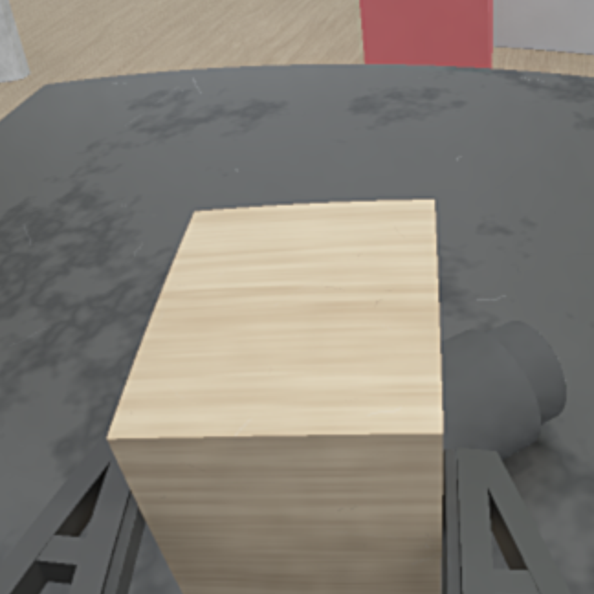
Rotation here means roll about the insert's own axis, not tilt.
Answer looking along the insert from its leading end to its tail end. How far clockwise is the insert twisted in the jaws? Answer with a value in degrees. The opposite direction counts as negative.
7
